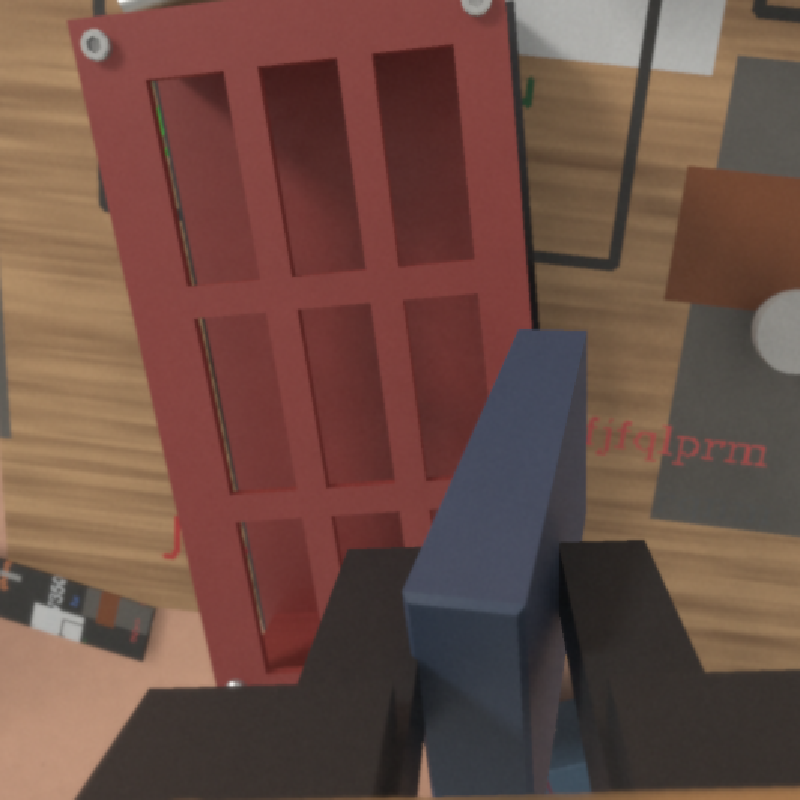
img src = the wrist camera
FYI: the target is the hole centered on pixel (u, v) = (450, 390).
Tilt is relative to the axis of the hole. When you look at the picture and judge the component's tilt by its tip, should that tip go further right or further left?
The tip should go further left.

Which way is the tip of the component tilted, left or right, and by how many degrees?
Right, 8 degrees

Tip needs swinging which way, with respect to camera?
Away from the camera.

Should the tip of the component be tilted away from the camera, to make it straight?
Yes

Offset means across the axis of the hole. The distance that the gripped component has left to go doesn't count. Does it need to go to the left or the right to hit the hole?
left

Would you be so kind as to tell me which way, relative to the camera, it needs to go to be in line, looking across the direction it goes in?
Away from the camera

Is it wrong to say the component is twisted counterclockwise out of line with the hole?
Yes

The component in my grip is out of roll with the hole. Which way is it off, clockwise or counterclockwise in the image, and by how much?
Clockwise, by 3°.
